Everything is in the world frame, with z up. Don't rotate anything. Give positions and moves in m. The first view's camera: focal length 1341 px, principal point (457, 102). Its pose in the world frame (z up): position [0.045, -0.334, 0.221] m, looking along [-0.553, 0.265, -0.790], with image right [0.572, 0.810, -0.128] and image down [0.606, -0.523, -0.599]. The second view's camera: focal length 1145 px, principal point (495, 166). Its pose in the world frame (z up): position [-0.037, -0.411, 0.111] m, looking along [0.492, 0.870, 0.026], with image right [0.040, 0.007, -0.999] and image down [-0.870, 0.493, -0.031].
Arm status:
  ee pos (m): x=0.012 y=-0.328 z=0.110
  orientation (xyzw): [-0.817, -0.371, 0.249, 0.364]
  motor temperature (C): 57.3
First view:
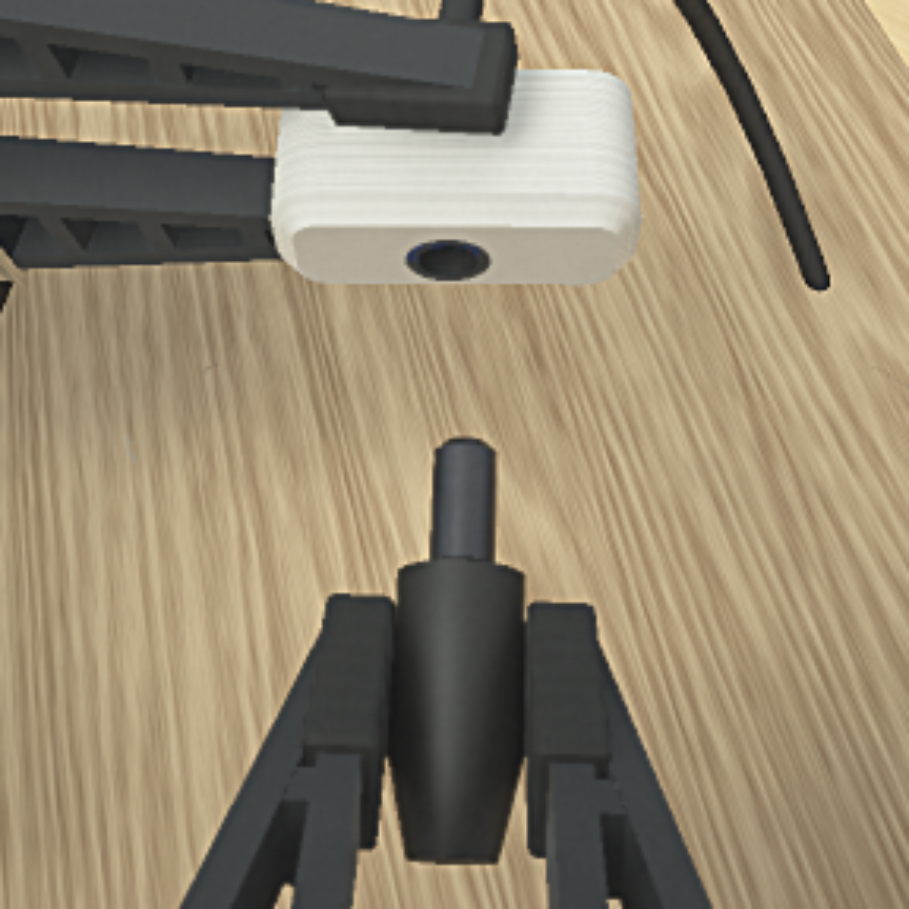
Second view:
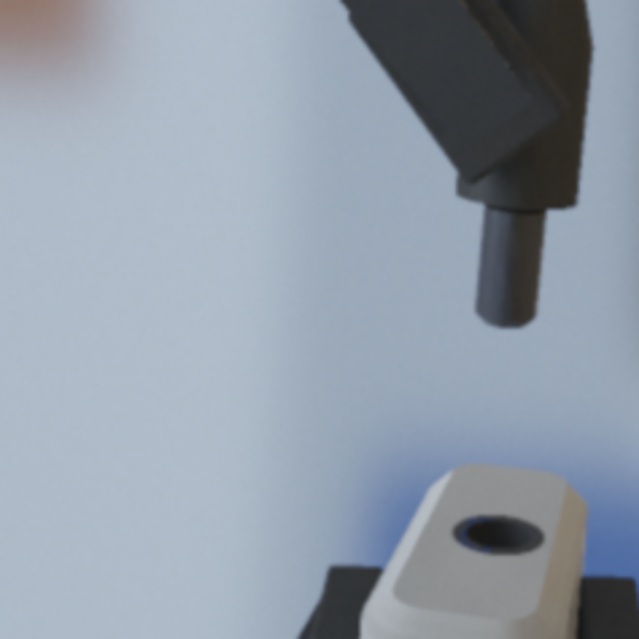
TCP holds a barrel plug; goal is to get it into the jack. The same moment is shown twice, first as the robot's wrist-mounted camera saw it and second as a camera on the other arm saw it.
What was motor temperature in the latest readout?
57.3 C
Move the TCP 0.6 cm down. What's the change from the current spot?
x=0.000 y=0.000 z=-0.006
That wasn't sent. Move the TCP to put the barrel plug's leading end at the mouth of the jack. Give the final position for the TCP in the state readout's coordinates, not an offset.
x=-0.004 y=-0.319 z=0.110
